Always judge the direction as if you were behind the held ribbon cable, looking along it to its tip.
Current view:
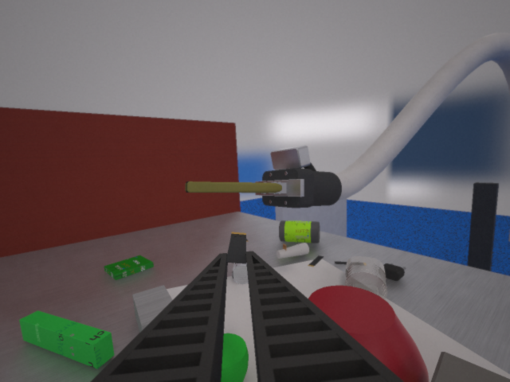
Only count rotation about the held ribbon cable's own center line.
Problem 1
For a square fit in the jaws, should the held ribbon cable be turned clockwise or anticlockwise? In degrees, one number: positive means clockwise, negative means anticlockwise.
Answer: -8
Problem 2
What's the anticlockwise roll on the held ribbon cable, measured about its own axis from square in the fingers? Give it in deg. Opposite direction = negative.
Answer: -8
